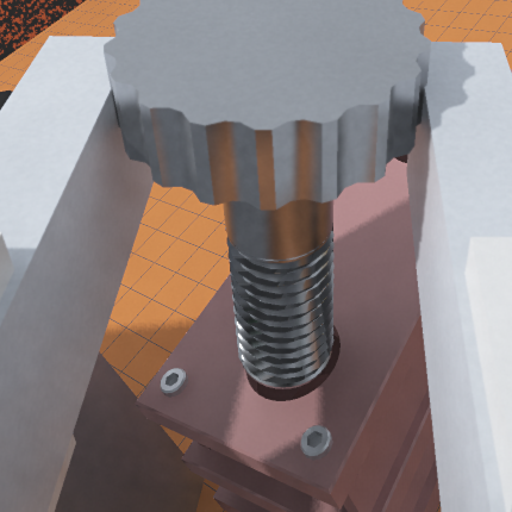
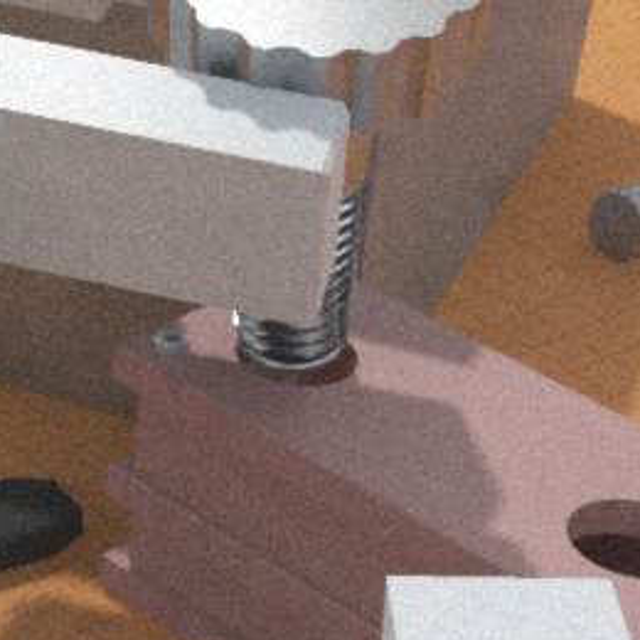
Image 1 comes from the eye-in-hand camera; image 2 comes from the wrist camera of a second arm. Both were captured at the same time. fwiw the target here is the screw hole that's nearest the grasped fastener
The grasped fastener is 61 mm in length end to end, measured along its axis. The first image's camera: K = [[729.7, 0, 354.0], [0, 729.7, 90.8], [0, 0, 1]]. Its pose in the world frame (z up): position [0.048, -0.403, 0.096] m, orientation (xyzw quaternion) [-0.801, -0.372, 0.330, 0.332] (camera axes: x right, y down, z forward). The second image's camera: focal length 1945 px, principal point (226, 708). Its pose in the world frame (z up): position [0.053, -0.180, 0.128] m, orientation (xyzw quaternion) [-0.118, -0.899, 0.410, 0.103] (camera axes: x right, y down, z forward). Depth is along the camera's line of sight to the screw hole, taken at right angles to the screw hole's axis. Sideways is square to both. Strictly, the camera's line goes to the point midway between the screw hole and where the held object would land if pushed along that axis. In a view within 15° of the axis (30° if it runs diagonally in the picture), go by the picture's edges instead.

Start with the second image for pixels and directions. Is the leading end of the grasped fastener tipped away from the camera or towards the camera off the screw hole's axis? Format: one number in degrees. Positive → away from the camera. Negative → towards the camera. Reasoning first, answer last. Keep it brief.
If it were straight, the grasped fastener would be seen about 61° from end-on
It's seen about 44° from end-on
Its top leans 61 - 44 = 17° towards the camera, so its leading end points away from the camera
Answer: 17

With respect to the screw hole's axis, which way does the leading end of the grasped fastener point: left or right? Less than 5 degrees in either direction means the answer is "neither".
neither

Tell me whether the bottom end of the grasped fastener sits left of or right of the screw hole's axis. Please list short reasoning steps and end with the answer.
Leading end at (291, 331), screw hole at (296, 353)
Gap along the axis ≈ 3.3 mm
Pushed straight in, it lands at (288, 352)
Its miss has a component of 8.2 px left
Scale that way ≈ 7.28 px/mm
Offset = 8.2 / 7.28 = 1.1 mm
Answer: left

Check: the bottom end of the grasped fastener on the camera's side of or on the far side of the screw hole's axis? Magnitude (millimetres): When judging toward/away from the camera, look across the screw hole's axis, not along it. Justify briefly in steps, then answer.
The second image: leading end at (291, 331), screw hole at (296, 353)
The first image: leading end at (286, 349), screw hole at (292, 354)
Let g be the gap along the axis, d the offset away from the second image's camera, and s the offset to the right in the second image
s ≈ -1.1 mm
In the second image it looks 2.9 mm out along the axis: 0.87 g + 0.49 d = 2.9
In the first image it looks -0.5 mm across the axis (right is positive): -0.94 d + 0.33 s = -0.5
Solving: g = 3.3 mm, d = 0.1 mm
Answer: far side, 0.1 mm
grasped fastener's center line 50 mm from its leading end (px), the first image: (274, 107)
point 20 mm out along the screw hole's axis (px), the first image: (250, 280)
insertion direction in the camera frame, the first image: [0.28, 0.78, 0.56]
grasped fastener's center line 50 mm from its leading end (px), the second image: (315, 26)
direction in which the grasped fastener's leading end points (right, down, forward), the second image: [-0.03, 0.54, 0.84]
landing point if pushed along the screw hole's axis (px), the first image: (292, 360)
